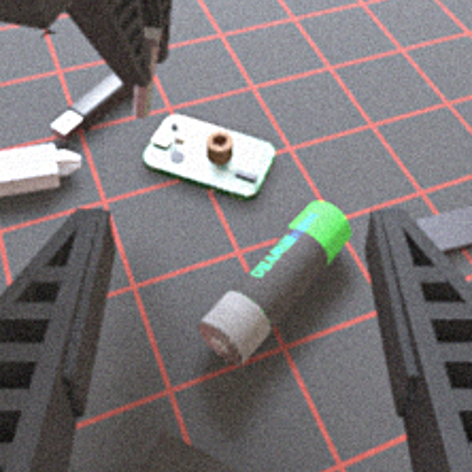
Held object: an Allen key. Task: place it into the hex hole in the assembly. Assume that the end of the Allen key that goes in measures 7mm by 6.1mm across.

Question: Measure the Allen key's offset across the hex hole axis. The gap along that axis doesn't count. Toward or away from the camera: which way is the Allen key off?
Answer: Toward the camera
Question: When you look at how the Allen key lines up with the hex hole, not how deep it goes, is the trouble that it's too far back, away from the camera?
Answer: No
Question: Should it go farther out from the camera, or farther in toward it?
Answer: Farther out from the camera, 7.7 mm.
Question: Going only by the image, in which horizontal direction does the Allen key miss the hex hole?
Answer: Leftward
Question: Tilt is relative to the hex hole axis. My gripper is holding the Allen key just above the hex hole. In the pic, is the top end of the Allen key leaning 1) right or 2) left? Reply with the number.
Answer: 1
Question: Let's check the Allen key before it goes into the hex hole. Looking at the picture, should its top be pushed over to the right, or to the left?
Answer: Left
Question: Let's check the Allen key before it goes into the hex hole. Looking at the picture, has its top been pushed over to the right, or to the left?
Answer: Right
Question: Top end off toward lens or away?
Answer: toward
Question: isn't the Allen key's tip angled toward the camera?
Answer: no
